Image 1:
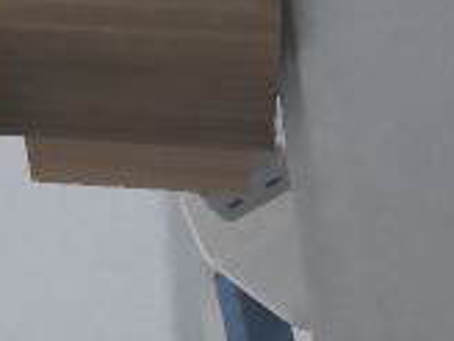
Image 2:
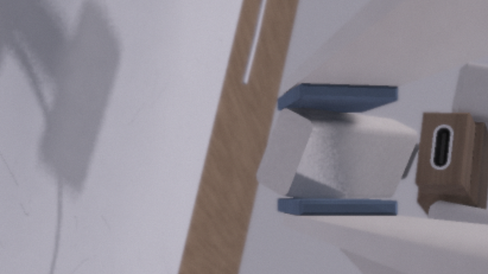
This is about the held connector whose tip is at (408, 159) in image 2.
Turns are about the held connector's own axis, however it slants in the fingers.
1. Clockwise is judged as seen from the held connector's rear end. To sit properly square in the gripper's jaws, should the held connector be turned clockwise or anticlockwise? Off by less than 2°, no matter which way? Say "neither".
anticlockwise
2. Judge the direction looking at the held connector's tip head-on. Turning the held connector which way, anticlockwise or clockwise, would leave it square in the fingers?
clockwise
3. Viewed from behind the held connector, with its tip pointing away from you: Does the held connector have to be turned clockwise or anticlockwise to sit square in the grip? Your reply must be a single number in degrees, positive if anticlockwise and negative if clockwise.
25
